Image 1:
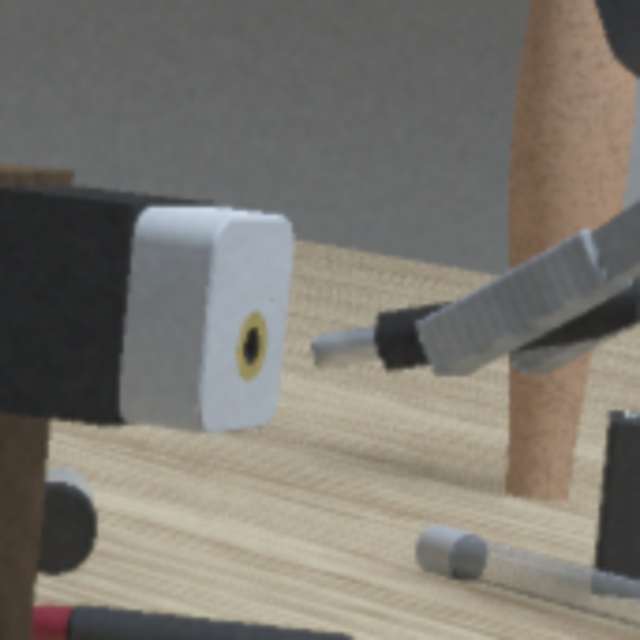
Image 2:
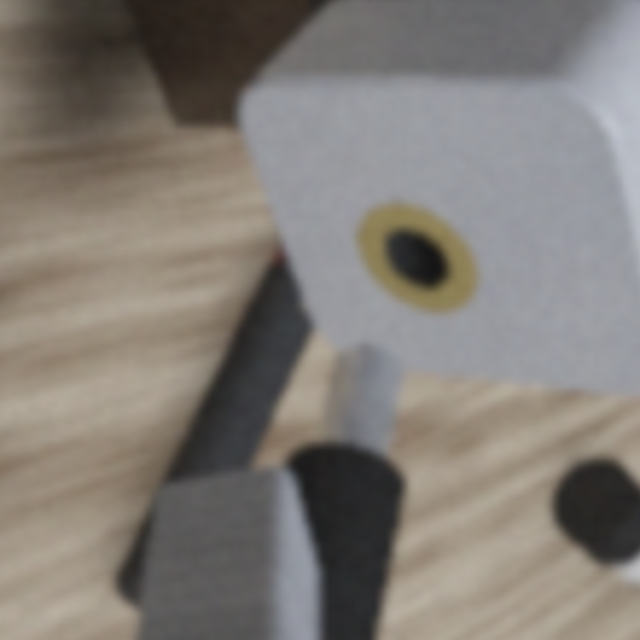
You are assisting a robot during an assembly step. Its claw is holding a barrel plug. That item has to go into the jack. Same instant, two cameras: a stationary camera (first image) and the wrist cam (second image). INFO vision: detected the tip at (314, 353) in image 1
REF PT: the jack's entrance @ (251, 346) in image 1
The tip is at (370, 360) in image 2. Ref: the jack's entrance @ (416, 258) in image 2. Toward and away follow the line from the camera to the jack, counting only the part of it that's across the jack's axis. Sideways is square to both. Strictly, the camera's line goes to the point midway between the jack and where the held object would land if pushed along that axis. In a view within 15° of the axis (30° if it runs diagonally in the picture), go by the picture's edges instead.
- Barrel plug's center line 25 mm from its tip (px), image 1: (472, 328)
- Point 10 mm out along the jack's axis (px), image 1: (310, 354)
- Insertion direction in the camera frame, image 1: [-0.92, -0.11, 0.39]
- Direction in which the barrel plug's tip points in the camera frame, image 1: [-0.97, 0.15, 0.19]
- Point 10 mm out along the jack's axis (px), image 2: (357, 336)
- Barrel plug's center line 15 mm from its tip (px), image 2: (334, 524)
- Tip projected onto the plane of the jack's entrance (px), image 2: (425, 286)
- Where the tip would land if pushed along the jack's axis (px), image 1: (259, 345)

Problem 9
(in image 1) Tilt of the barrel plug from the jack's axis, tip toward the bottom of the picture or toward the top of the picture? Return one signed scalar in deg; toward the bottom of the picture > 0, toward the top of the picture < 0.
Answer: +16

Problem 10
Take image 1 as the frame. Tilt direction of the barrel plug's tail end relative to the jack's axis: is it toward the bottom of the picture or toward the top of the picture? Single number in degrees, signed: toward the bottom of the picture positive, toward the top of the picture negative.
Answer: -16

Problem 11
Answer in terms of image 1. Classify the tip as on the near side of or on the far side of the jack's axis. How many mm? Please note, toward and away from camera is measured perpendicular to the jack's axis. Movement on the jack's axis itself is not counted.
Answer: 2.7 mm to the far side

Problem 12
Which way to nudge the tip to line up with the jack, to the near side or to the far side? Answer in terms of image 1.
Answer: Near side

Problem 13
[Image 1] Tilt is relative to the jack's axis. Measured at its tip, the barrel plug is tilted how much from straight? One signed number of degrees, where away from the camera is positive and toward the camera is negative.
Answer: -11°

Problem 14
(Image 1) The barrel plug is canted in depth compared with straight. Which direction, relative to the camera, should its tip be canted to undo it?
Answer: Away from the camera

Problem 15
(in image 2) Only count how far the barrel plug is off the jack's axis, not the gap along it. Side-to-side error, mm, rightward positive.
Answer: 1.9 mm

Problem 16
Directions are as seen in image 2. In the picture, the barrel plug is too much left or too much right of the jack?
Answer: Too much right
